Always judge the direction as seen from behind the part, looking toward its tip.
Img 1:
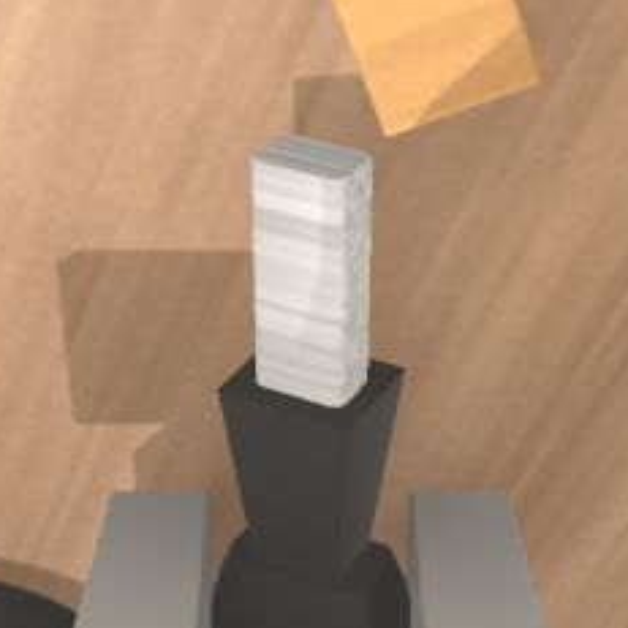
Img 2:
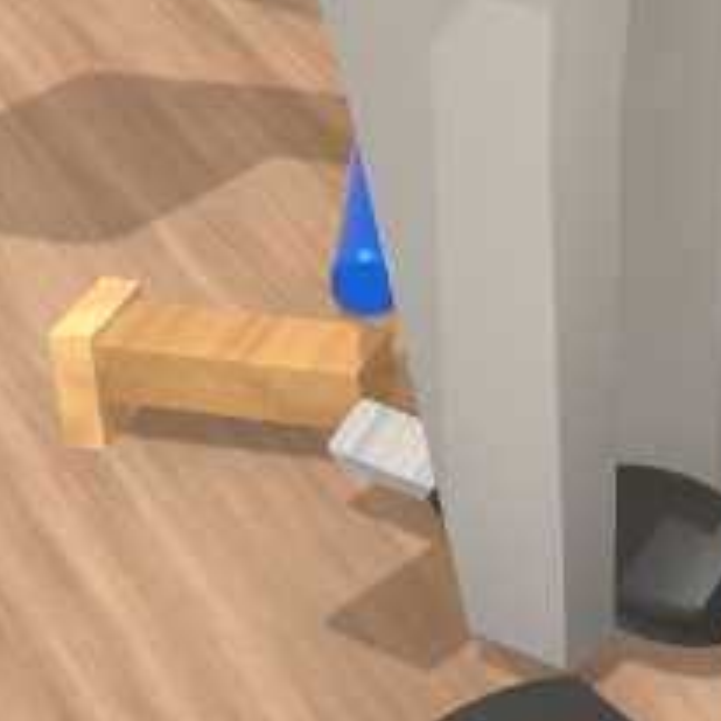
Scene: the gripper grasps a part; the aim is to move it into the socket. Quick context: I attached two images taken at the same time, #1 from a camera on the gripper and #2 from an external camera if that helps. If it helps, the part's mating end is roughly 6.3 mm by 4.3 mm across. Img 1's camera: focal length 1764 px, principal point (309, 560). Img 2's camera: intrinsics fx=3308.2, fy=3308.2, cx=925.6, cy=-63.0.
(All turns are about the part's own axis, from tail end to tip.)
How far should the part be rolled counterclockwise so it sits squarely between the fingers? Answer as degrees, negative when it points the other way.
-29
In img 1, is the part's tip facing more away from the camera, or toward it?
toward
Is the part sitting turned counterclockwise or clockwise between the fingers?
counterclockwise
